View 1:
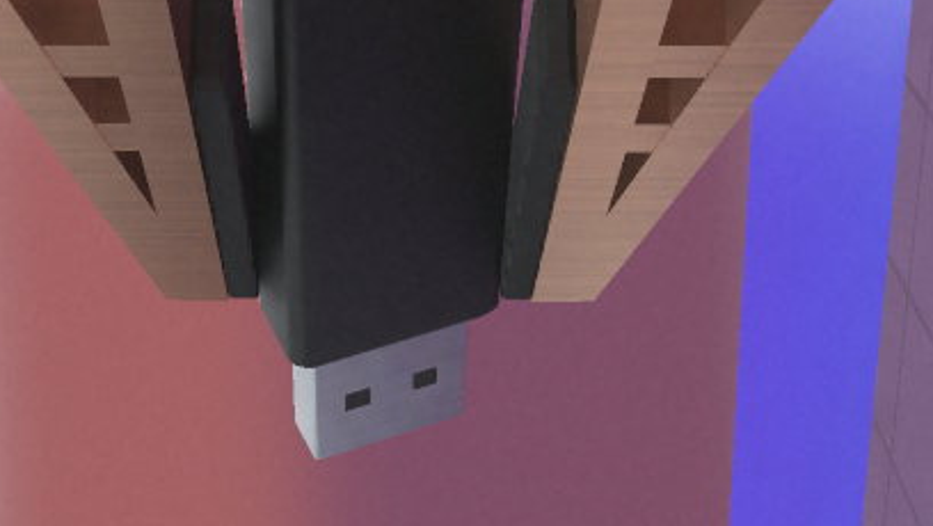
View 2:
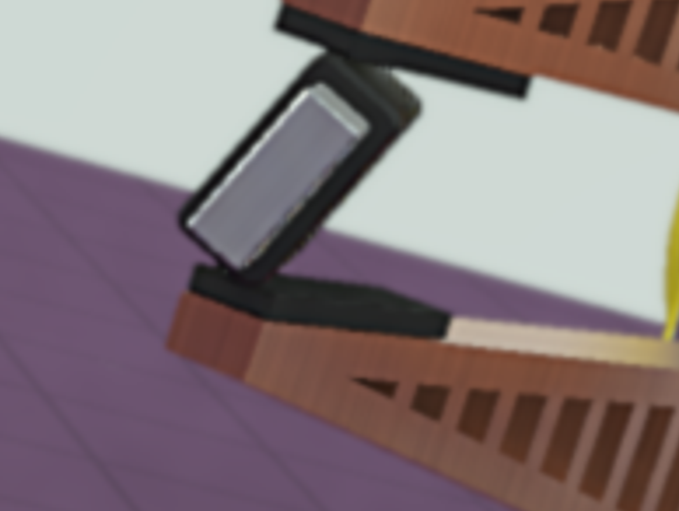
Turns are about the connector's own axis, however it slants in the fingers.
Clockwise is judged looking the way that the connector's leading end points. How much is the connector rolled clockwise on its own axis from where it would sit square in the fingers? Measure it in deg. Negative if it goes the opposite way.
-23
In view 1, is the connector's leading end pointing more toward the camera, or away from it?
Away
